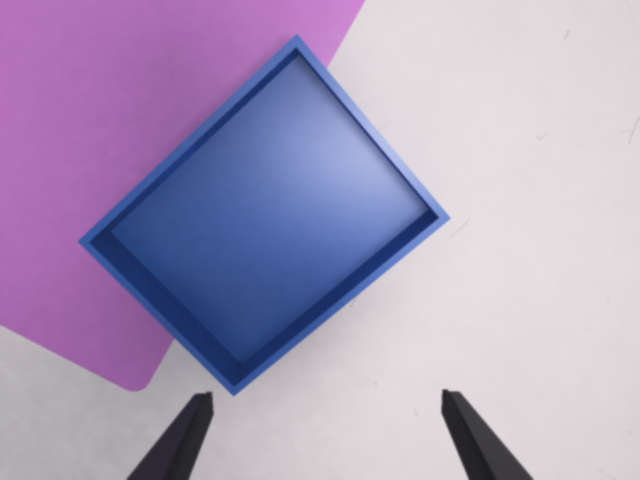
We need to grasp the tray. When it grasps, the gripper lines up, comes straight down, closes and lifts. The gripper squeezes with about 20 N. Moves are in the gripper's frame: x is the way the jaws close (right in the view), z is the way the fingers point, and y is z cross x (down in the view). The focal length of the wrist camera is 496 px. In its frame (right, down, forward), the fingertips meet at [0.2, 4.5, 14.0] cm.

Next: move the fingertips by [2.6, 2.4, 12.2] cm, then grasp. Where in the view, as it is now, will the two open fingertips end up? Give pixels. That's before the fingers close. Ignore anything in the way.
[314, 319] and [435, 317]

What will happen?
A finger hits the tray on the way in.

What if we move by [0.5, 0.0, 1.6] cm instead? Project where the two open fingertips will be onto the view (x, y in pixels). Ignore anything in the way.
[239, 374] and [443, 372]

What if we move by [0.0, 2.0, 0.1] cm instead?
[218, 461] and [437, 459]

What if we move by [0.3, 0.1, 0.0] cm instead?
[225, 405] and [453, 403]

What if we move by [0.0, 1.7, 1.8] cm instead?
[228, 419] and [426, 418]

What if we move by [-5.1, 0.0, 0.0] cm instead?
[33, 404] and [259, 402]

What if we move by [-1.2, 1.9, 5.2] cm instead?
[213, 376] and [376, 374]

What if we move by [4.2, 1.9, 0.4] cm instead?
[360, 452] and [576, 450]

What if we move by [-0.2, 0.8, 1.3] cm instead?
[217, 403] and [422, 401]
